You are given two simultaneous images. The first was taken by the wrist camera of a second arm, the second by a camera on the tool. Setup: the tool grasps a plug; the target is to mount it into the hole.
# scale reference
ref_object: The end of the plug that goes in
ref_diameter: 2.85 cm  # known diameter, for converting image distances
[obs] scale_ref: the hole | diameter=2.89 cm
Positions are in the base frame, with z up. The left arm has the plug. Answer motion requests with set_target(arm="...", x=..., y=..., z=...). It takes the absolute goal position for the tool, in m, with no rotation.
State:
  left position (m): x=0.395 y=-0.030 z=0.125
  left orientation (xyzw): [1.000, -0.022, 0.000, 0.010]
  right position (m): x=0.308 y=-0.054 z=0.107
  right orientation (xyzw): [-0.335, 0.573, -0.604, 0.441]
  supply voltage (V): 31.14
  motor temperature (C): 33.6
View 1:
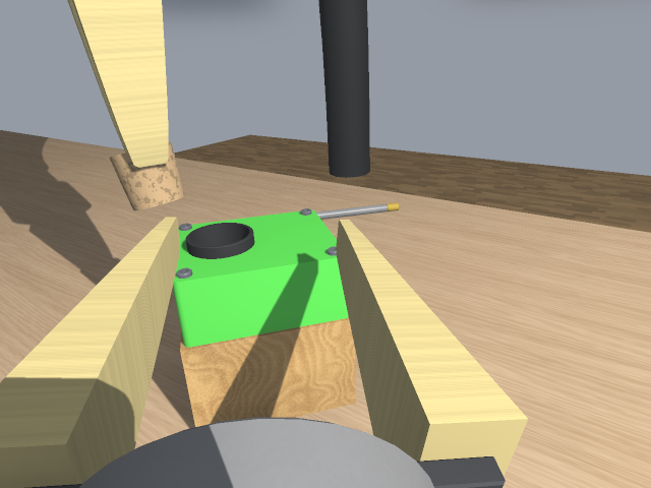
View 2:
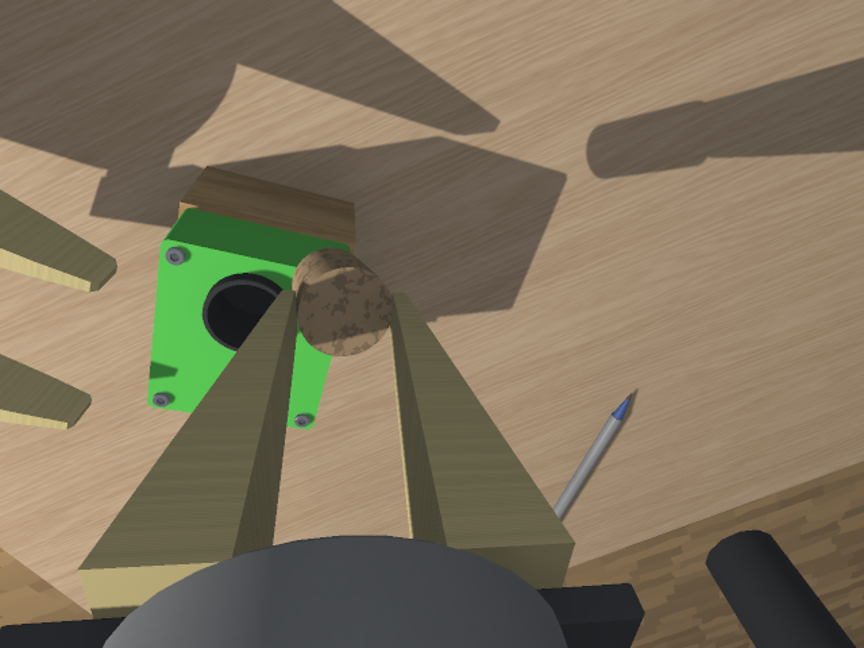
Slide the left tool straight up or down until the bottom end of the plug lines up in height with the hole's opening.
set_target(arm="left", x=0.395, y=-0.030, z=0.114)
